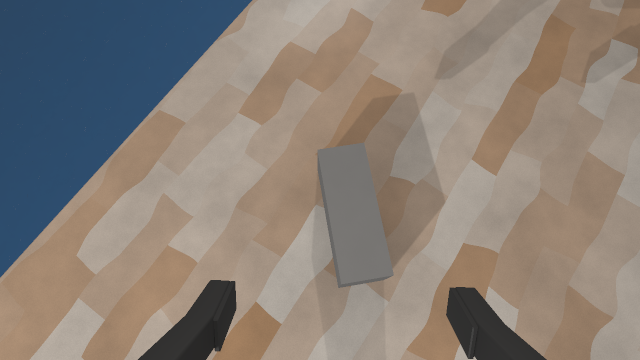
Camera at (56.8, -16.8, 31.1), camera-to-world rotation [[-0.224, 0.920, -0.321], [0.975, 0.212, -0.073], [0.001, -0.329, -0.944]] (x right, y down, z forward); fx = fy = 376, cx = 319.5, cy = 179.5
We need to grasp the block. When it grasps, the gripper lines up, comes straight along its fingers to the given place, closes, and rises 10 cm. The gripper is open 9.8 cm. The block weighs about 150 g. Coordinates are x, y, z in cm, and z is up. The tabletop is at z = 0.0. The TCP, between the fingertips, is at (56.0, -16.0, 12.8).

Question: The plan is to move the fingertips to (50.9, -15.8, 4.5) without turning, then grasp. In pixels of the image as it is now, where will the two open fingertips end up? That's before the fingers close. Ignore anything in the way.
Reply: (284, 227) and (420, 231)

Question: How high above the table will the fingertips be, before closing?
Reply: 4.5 cm

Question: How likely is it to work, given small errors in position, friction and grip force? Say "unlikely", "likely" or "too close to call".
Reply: likely
